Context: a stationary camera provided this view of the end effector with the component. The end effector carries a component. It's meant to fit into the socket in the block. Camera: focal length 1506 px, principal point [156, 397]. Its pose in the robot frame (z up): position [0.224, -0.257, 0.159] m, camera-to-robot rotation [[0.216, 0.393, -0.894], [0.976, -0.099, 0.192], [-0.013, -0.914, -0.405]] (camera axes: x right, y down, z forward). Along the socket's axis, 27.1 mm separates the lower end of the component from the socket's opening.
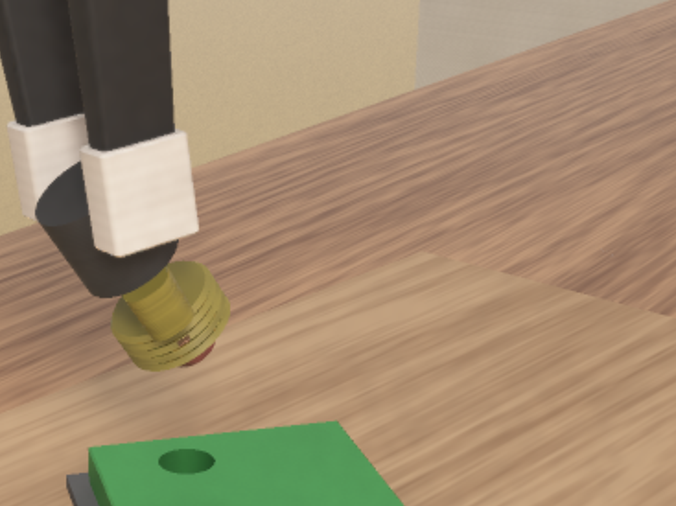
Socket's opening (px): [186, 461]
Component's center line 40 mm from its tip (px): [97, 210]
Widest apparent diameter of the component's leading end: 49 px
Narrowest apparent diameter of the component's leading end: 27 px
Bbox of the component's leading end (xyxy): [171, 331, 215, 367]
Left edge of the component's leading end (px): [171, 358]
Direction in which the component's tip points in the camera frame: [0.49, 0.67, 0.56]
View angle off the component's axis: 56 degrees
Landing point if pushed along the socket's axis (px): [193, 464]
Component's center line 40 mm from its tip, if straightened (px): [192, 164]
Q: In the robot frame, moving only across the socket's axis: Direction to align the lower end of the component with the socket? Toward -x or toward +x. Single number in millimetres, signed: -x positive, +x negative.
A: +1.8
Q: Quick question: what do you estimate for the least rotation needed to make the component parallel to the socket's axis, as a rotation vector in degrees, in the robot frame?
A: [-31, -8, 0]
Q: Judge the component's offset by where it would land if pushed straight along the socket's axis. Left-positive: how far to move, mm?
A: 1.6 mm
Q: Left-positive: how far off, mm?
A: -1.6 mm
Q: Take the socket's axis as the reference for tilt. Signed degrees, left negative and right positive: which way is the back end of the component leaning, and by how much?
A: -28°
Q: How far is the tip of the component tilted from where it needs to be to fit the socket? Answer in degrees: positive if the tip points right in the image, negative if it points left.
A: +28°
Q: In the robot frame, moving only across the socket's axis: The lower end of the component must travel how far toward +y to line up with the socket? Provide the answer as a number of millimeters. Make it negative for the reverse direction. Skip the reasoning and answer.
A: -1.2
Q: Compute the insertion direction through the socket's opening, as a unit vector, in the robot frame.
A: [0.00, 0.00, -1.00]
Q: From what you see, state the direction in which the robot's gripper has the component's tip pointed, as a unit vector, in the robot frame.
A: [-0.14, 0.52, -0.84]
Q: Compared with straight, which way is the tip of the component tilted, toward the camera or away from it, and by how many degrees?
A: Away from the camera, 17°
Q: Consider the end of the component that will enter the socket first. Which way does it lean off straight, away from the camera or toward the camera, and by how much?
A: Away from the camera, 17°
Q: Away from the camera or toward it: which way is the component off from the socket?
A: toward
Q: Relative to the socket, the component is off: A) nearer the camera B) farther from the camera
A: A
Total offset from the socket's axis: 2.1 mm
